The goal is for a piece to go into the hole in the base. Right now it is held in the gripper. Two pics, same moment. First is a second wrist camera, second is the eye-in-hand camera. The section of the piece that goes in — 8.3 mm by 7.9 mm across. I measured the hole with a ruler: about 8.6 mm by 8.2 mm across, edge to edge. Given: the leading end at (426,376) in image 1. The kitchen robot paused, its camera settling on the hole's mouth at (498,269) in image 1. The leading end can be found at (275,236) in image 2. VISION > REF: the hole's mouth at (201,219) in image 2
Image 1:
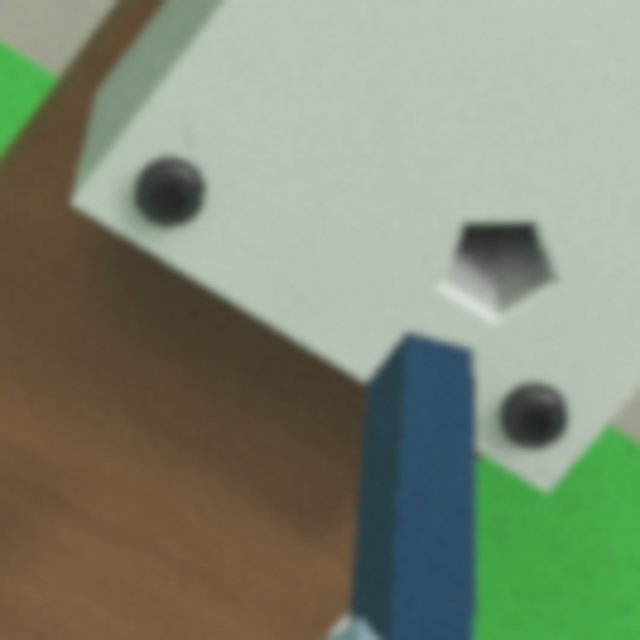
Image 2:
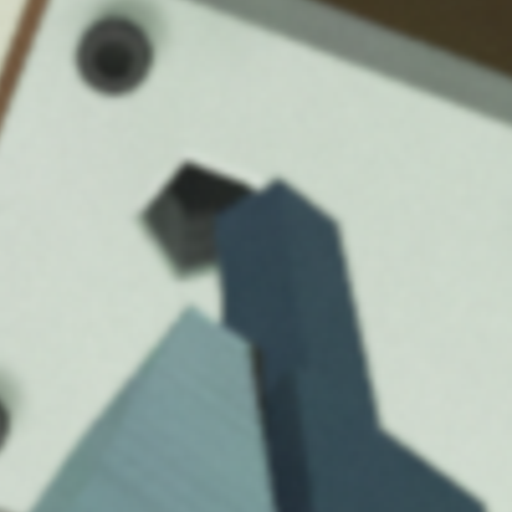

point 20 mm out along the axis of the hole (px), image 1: (508,415)
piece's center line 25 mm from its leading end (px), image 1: (419,585)
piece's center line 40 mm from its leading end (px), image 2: (304,451)
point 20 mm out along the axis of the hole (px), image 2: (195,300)
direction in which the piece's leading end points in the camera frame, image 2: [-0.05, -0.34, 0.94]
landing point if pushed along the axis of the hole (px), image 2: (275,186)
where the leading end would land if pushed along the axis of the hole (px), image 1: (425,281)
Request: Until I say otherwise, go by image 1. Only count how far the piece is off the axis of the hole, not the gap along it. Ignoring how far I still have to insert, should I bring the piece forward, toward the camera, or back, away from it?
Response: I should bring it forward.
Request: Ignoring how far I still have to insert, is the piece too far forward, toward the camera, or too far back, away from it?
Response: It's too far back.
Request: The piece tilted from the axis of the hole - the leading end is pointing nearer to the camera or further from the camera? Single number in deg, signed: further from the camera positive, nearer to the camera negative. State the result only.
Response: 1.5
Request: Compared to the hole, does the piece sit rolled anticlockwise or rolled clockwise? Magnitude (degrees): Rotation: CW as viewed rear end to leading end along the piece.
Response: clockwise, 16.6 degrees
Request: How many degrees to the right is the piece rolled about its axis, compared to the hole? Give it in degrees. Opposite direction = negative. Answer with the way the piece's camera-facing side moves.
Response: 16.6
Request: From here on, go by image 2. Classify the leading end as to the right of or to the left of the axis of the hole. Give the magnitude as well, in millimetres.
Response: right, 5.3 mm
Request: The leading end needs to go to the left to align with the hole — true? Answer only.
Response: yes
